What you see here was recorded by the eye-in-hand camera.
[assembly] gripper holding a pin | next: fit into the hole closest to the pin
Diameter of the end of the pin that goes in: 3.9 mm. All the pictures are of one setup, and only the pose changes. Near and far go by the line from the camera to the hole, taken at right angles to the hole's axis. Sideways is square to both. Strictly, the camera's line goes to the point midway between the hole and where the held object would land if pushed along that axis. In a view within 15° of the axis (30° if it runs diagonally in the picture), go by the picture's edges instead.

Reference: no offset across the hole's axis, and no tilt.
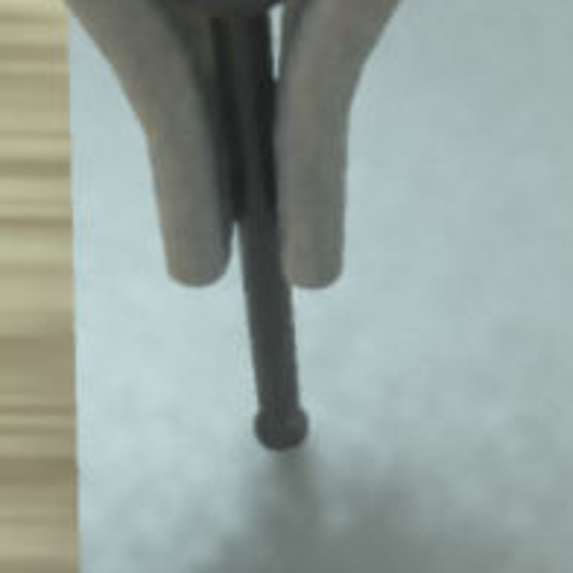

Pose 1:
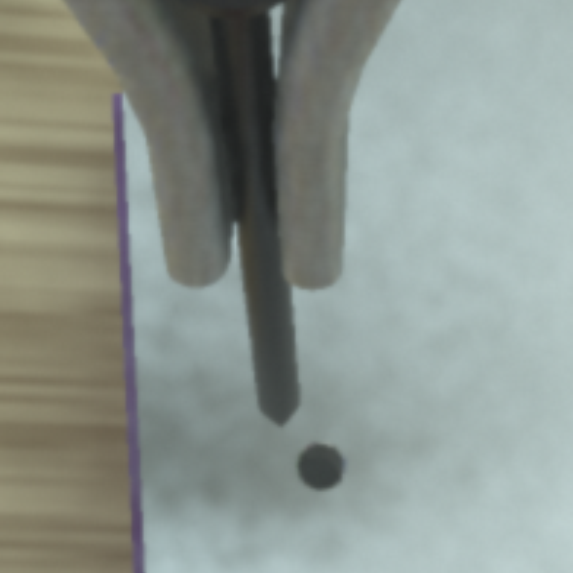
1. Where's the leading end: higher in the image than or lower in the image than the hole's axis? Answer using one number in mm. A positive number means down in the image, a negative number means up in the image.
+1.5
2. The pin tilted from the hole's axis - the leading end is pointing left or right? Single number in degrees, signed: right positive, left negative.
+5.7
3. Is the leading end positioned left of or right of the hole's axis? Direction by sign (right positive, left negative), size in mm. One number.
-5.5
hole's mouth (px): (321,465)
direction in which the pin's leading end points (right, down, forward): [-0.05, 0.49, 0.87]
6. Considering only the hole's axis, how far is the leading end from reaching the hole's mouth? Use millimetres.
Can't tell exactly when looking along the axis: probably 14 to 34 mm. A side view would help.

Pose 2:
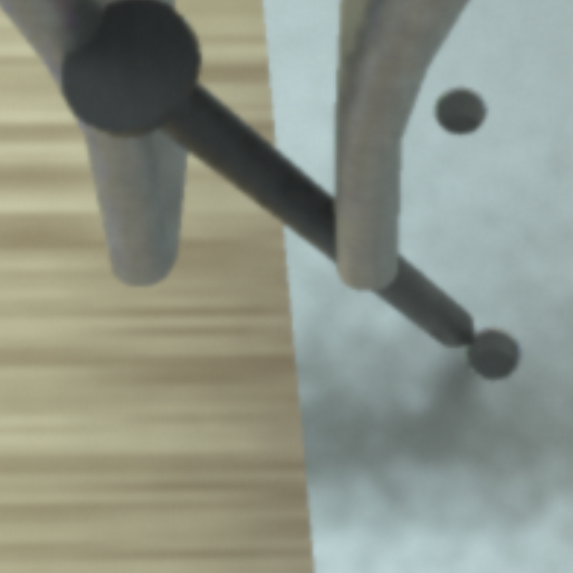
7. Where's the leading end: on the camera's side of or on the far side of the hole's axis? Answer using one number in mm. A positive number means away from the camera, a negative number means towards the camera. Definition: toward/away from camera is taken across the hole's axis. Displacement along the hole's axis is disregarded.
+0.7
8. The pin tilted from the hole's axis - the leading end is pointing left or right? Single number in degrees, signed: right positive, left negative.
+15.6
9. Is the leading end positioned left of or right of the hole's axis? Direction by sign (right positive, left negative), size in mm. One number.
-2.1
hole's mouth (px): (493,353)
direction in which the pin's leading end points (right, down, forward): [0.27, 0.29, 0.92]
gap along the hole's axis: 1.6 mm

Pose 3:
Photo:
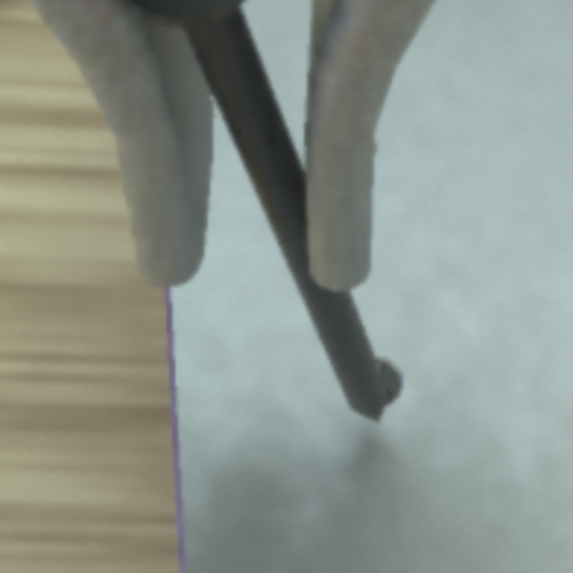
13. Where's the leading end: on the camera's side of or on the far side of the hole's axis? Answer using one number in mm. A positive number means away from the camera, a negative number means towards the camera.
-4.4
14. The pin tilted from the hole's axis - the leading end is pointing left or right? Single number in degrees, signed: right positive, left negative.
+11.8
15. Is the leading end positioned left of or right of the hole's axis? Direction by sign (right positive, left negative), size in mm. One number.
+0.7
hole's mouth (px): (375,382)
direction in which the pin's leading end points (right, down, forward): [0.11, 0.48, 0.87]
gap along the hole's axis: 1.8 mm

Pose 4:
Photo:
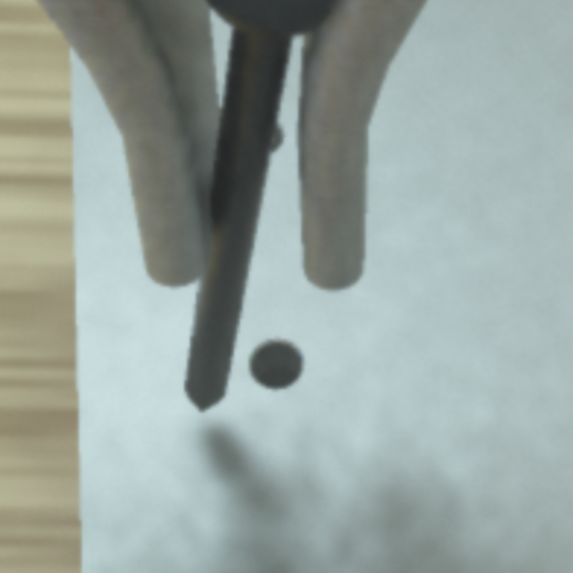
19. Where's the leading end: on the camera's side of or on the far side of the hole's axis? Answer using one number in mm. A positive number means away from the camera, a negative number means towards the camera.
-4.3
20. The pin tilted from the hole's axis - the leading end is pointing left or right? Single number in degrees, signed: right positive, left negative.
-7.2
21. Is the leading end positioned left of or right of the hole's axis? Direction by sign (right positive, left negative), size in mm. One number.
-7.6
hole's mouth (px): (276,363)
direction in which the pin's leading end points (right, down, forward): [-0.19, 0.46, 0.87]
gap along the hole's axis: 1.7 mm

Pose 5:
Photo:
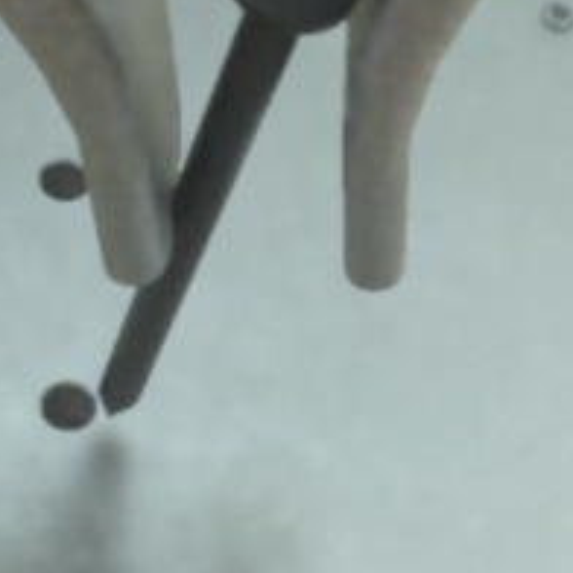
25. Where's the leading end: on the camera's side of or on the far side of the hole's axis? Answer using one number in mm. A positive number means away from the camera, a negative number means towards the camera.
-1.4
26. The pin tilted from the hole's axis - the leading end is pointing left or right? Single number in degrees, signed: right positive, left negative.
-4.1
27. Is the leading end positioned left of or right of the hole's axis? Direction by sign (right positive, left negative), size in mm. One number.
+3.9
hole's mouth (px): (68,405)
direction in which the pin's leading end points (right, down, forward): [-0.32, 0.46, 0.83]
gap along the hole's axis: 2.1 mm

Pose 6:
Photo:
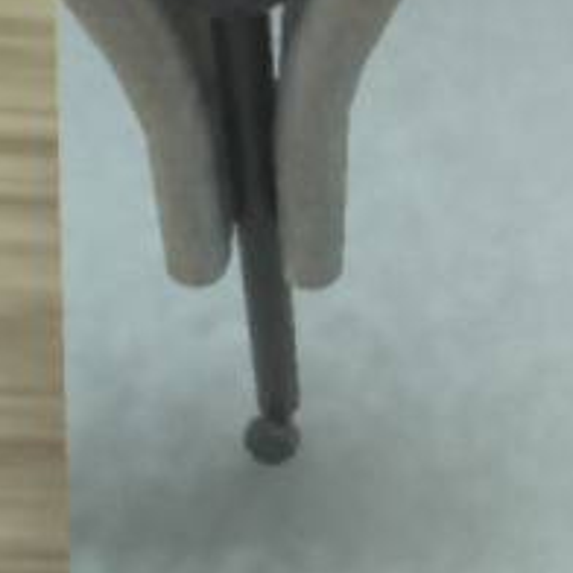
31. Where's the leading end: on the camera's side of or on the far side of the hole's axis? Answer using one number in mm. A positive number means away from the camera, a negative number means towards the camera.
+1.3
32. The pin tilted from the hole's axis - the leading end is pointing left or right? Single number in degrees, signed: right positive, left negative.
+4.4
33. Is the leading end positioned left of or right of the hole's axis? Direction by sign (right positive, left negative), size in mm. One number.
+0.7
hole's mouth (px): (272,438)
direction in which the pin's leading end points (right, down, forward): [-0.05, 0.49, 0.87]
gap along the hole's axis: 0.2 mm

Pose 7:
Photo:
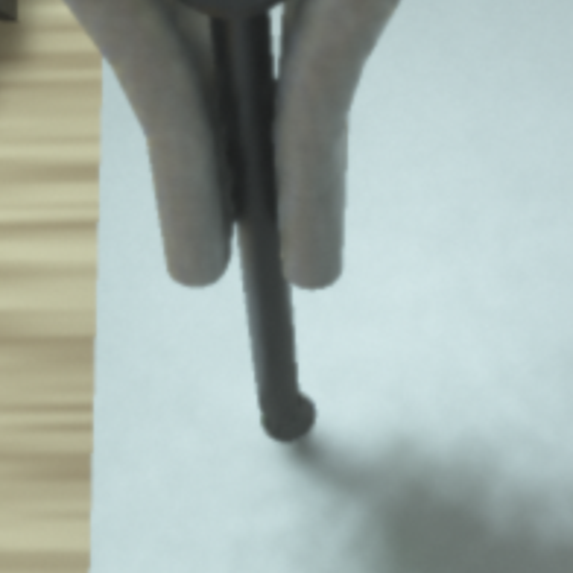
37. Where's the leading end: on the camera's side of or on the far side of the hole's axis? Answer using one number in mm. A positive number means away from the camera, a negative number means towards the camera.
-0.5
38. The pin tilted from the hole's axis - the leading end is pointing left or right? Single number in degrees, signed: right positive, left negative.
-8.8
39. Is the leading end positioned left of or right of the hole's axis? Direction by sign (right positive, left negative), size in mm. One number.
-1.0
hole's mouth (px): (288,415)
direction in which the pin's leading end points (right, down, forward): [-0.05, 0.49, 0.87]
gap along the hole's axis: 0.2 mm
